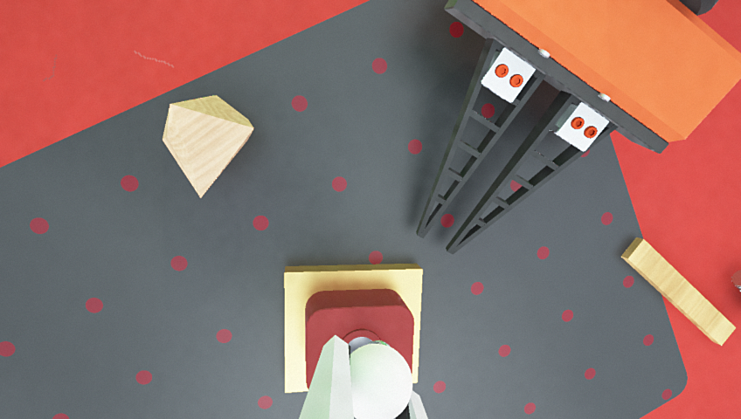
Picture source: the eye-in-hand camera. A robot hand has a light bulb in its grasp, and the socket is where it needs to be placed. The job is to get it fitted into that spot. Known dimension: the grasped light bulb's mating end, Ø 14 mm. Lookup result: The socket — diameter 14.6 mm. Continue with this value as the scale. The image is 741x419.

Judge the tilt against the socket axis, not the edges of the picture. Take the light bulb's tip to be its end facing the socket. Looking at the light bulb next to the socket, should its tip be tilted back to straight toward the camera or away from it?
Its tip should be tilted back toward the camera.
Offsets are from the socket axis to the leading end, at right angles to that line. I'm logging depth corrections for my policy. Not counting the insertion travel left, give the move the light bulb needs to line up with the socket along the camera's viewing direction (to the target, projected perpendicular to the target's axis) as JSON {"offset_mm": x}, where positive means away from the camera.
{"offset_mm": 2}
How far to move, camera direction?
2 mm away from the camera.
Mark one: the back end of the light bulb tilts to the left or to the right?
left
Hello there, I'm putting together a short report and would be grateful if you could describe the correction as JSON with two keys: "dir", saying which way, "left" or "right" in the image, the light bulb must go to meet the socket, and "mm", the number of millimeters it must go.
{"dir": "left", "mm": 7}
